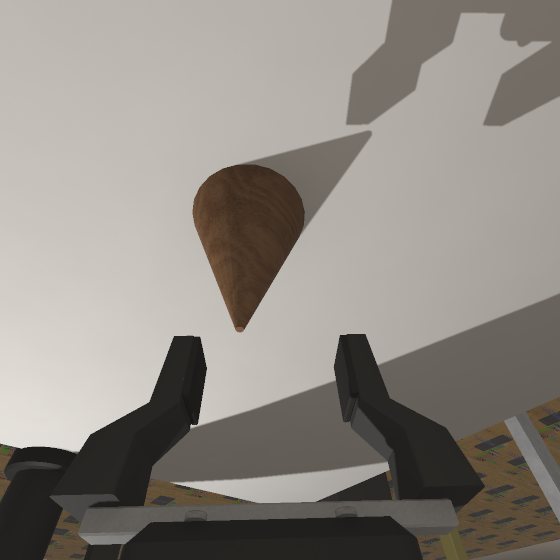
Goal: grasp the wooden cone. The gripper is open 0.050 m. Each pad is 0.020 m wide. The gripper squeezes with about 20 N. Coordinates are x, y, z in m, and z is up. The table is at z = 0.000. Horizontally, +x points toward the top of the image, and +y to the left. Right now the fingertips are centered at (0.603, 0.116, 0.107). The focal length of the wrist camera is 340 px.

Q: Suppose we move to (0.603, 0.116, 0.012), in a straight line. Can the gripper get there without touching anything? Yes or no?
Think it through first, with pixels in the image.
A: Path of the gripper's tip: (270, 351) to (269, 222)
Height above the table: 0.107 m to 0.012 m
After 0.046 m, a finger hits the wooden cone at (218, 280).
Answer: No
